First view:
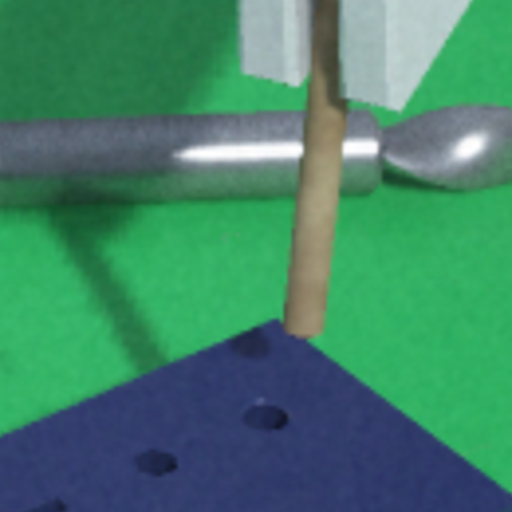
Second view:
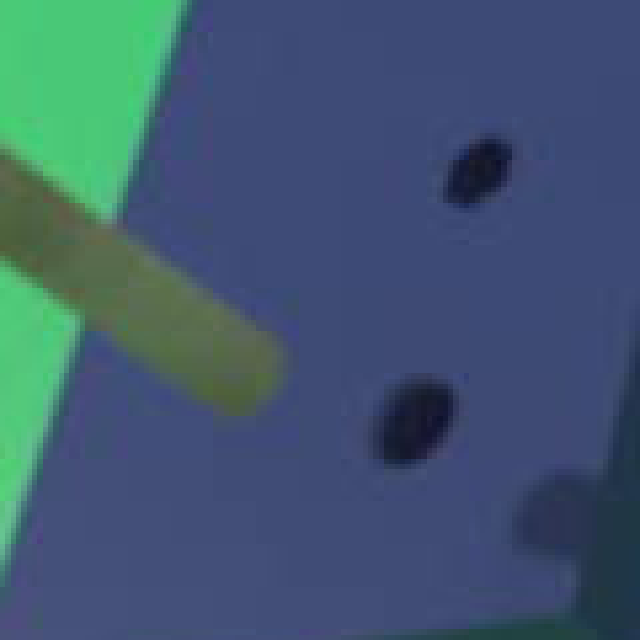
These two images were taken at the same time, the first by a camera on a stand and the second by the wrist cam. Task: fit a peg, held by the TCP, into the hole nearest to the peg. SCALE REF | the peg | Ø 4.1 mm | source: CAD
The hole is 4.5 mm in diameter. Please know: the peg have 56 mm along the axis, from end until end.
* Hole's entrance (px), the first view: [265, 414]
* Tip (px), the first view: [302, 329]
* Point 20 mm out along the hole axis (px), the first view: [273, 247]
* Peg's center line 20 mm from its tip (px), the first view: [322, 146]
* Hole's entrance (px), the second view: [412, 419]
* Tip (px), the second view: [249, 378]
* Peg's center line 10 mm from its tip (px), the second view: [109, 280]
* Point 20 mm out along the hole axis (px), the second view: [134, 182]
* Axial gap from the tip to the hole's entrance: 9 mm
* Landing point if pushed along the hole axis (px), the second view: [378, 487]
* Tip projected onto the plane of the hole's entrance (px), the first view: [298, 407]

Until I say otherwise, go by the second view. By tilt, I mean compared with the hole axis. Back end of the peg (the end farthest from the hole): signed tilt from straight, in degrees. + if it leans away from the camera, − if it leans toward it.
-7°

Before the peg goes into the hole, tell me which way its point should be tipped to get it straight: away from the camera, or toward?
Toward

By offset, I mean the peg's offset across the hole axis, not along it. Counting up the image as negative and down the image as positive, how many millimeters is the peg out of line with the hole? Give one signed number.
+3 mm

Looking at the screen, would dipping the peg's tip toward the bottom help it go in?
Yes

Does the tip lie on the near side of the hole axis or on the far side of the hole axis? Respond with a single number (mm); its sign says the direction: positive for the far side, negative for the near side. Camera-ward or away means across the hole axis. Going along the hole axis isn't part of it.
-1

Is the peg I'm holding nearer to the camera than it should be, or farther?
It's nearer than it should be.
